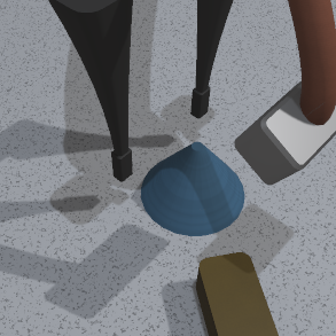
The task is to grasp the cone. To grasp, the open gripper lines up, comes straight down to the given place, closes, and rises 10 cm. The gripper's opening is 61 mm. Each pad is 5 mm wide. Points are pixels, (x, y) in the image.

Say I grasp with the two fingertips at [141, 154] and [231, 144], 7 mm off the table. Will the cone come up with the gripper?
No
